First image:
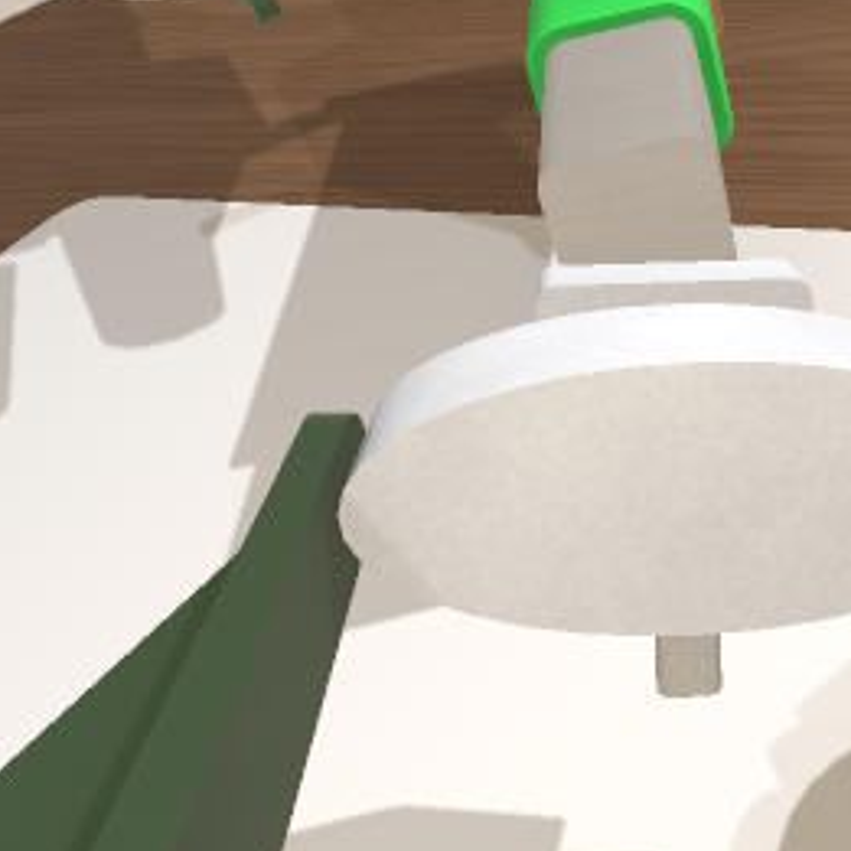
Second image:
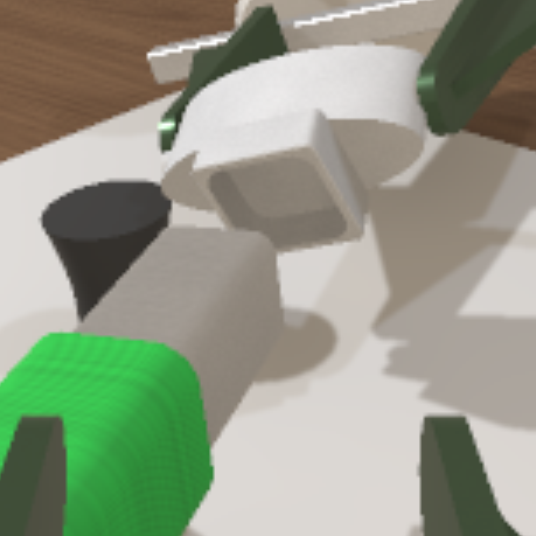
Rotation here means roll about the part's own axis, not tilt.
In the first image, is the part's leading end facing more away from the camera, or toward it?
Away
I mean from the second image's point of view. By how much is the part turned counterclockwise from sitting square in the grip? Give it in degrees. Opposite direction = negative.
-1
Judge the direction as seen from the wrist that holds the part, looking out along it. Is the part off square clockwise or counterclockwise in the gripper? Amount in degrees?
Counterclockwise, 1°
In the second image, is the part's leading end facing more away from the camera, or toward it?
Toward
